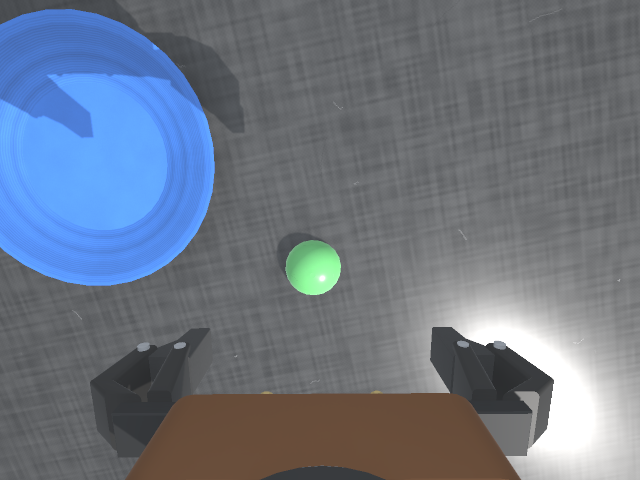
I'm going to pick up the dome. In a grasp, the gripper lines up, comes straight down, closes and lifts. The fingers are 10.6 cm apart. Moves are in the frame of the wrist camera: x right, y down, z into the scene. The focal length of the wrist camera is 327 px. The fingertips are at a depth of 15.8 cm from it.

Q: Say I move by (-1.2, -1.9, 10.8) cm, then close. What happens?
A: The fingers miss it, and close on air.
